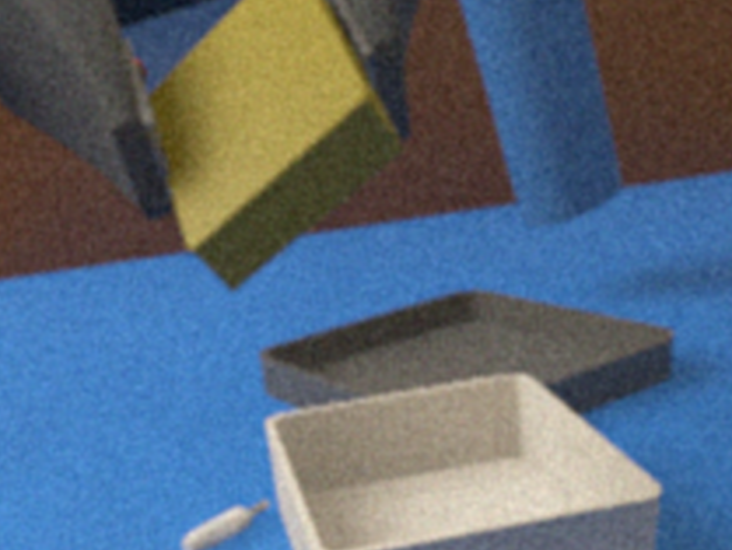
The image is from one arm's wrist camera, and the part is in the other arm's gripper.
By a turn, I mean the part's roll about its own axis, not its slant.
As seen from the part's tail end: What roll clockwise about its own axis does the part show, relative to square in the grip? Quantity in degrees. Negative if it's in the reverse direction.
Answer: 25
